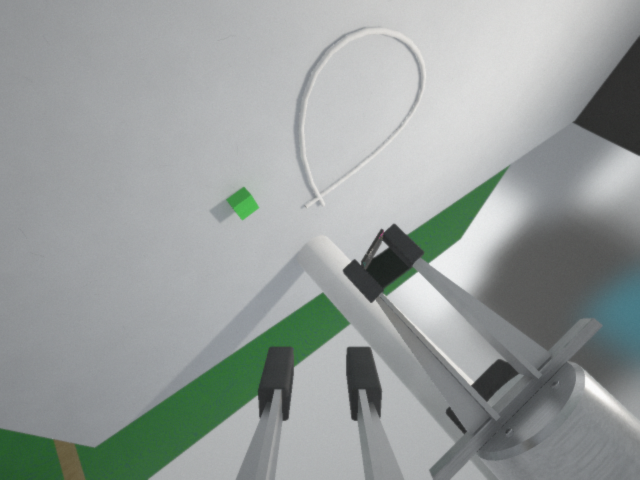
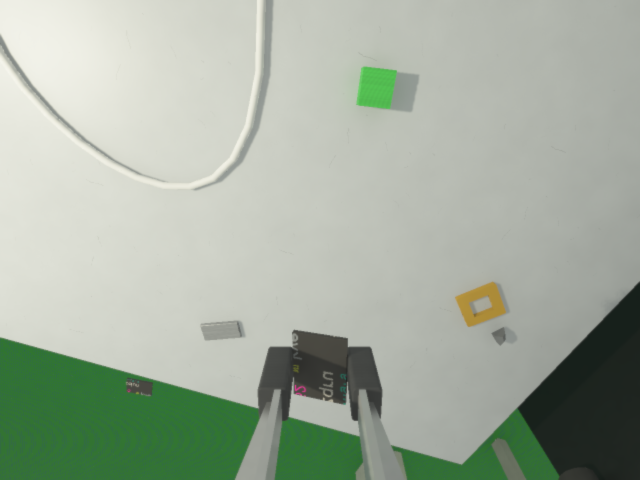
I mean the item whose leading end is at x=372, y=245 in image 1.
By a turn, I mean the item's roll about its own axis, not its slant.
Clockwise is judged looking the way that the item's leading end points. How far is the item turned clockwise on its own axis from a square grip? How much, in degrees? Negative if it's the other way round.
+16
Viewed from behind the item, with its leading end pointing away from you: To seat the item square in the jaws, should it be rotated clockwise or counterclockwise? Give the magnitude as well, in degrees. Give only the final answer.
16° counterclockwise
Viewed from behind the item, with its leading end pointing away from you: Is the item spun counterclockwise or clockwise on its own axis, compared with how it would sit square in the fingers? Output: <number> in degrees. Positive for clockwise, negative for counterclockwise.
+16
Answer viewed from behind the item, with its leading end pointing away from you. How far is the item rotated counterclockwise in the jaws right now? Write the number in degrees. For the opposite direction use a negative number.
-16
